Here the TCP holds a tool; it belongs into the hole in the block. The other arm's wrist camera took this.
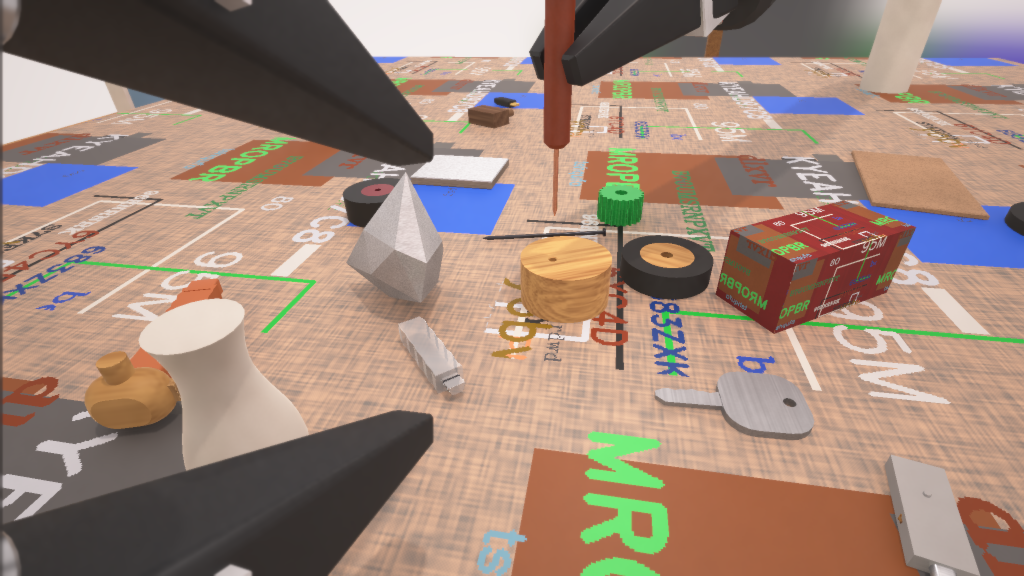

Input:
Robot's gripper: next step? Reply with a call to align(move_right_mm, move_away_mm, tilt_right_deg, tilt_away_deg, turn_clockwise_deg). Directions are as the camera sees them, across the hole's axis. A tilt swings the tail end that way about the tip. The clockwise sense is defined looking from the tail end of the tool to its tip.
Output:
align(-0.4, 0.1, 0, 0, 0)
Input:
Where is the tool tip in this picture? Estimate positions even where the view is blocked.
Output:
(554, 216)
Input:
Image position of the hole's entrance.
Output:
(552, 259)
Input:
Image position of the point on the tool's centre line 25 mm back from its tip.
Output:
(556, 154)
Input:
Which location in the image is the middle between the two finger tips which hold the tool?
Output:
(553, 70)
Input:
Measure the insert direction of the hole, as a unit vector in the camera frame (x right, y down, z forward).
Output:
[0.02, 0.84, 0.54]
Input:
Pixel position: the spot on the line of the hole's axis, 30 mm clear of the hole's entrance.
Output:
(554, 192)
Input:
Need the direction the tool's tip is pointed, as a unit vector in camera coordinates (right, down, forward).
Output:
[0.02, 0.84, 0.54]
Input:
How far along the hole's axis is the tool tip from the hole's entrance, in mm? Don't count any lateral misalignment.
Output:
20 mm
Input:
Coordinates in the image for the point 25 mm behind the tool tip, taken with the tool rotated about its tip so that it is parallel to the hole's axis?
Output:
(556, 154)
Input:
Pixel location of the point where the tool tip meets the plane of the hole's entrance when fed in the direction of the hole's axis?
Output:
(553, 259)
